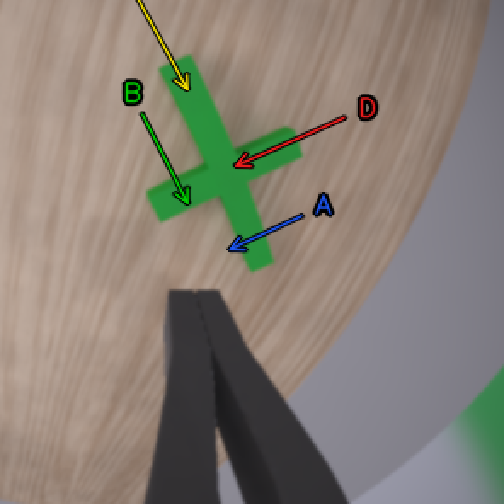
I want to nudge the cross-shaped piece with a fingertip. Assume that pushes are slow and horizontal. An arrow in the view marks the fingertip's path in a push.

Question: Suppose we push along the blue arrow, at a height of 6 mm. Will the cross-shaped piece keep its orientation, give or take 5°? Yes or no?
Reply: No
